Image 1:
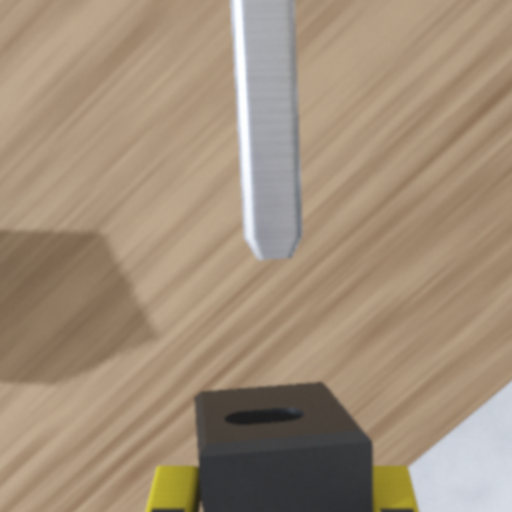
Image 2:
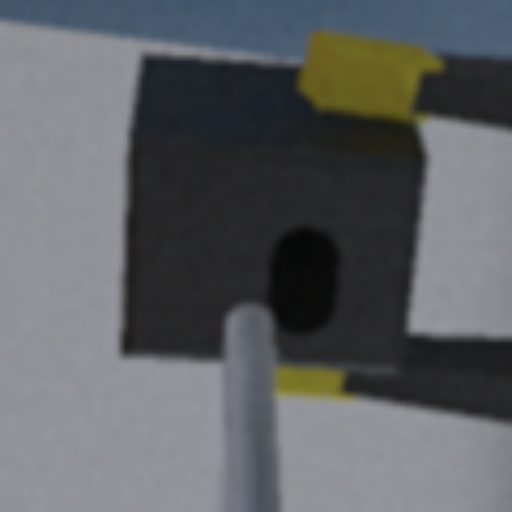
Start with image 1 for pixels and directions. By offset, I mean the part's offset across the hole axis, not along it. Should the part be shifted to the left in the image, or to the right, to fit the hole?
It should be shifted to the left.

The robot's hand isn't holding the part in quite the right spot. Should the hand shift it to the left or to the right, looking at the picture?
It should shift it to the left.

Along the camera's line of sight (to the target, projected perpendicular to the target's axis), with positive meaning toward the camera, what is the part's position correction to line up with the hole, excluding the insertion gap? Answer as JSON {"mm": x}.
{"mm": 7.9}

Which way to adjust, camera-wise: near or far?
Near.
